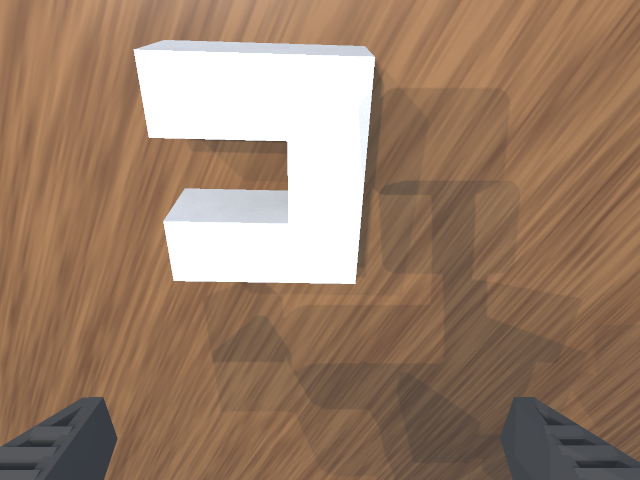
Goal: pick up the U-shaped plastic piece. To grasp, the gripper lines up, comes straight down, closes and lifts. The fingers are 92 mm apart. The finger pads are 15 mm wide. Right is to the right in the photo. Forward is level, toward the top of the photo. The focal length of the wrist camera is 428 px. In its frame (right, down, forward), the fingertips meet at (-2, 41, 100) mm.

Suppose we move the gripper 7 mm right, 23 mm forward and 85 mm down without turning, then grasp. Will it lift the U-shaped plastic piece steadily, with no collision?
Yes.

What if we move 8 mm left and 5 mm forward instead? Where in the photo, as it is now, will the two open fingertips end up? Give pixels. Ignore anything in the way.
(69, 402) and (477, 402)

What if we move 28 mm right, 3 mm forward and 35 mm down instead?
(250, 310) and (555, 311)

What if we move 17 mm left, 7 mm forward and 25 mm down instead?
(79, 324) and (415, 325)

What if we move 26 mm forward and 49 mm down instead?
(155, 218) and (460, 221)

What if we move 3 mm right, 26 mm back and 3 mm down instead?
(151, 472) and (492, 471)
